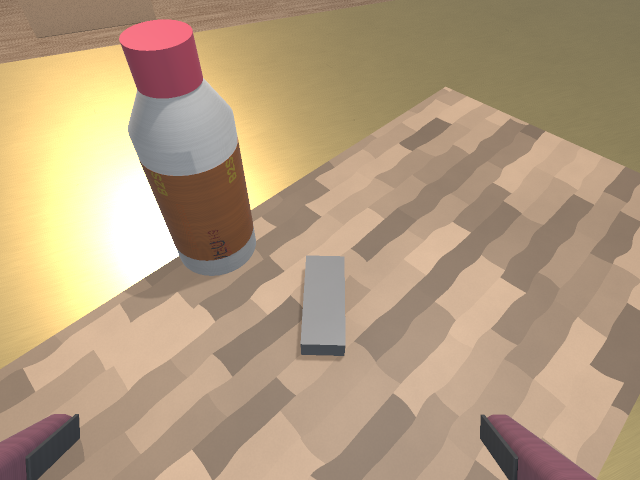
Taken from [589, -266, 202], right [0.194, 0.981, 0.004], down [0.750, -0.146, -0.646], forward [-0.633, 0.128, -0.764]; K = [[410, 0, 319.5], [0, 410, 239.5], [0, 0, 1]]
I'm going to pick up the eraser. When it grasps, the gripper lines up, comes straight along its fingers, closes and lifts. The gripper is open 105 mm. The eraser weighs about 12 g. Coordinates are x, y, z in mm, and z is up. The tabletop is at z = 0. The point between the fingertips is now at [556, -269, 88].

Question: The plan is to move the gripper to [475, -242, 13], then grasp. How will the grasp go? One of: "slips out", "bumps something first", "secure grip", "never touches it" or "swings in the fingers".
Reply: secure grip

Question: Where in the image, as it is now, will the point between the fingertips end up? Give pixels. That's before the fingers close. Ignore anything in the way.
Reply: [320, 299]

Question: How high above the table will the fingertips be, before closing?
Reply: 13 mm

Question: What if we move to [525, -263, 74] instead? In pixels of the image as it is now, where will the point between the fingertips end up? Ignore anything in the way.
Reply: [289, 341]
